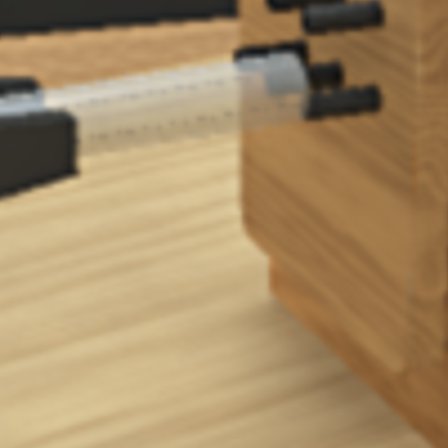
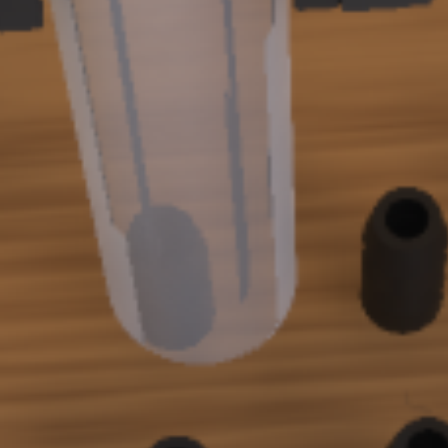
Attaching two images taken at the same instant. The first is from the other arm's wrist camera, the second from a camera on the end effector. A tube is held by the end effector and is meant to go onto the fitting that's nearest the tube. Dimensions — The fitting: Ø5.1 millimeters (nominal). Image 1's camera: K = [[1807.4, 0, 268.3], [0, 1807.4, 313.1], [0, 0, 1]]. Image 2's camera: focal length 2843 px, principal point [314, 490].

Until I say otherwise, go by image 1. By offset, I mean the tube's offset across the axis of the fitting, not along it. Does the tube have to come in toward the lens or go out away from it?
in
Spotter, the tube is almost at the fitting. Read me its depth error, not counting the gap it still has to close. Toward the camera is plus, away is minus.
-1 mm
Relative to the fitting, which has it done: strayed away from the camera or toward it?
away
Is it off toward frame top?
Yes
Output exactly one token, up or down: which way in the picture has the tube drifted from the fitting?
up
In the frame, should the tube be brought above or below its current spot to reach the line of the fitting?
Below
